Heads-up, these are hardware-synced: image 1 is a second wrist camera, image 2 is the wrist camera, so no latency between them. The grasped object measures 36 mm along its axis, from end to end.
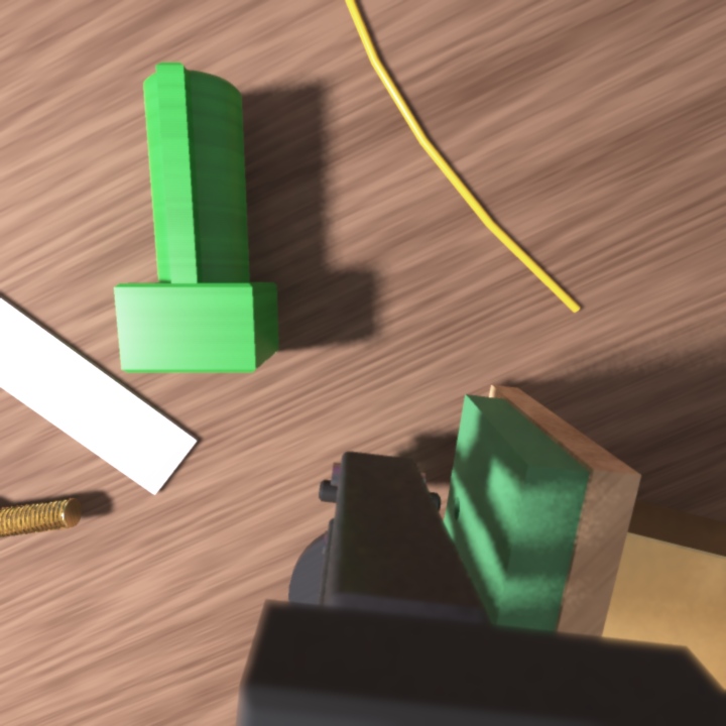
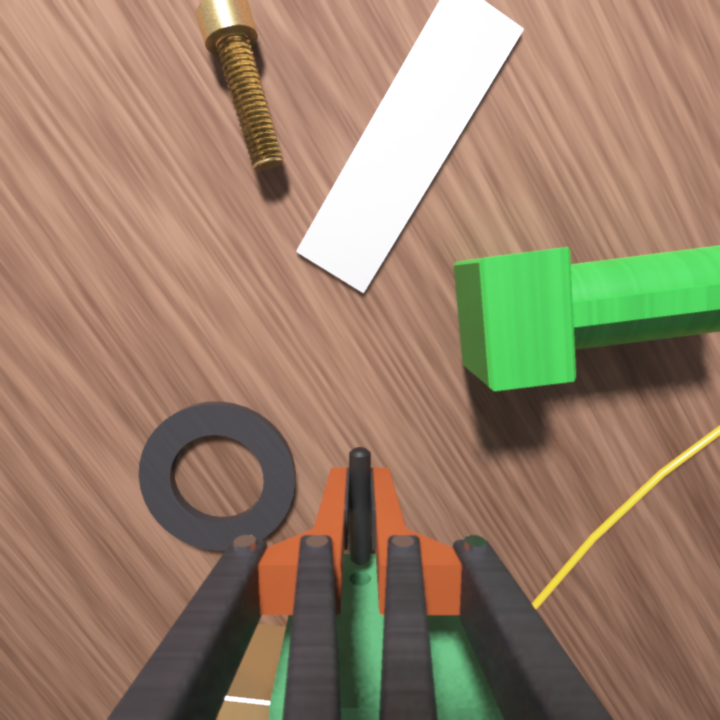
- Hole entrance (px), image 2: (360, 578)
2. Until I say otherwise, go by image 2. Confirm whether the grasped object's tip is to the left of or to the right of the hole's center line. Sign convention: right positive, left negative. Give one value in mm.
0.0
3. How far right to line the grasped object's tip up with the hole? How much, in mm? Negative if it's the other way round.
0.0
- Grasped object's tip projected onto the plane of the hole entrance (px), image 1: (455, 505)
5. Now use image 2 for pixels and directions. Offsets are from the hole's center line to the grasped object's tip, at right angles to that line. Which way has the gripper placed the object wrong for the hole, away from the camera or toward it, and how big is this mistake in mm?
Away from the camera, 1.6 mm.
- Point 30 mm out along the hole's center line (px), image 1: (355, 496)
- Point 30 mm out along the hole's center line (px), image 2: (360, 486)
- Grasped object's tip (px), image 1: (439, 504)
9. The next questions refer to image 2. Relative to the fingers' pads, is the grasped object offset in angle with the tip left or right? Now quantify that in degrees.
0.0°
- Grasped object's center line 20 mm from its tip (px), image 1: (372, 496)
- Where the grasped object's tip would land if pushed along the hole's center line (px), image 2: (360, 575)
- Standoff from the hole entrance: 5.0 mm
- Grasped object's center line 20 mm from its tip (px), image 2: (359, 500)
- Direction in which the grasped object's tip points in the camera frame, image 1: [0.99, 0.12, 0.02]
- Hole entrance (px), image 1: (456, 508)
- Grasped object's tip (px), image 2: (359, 560)
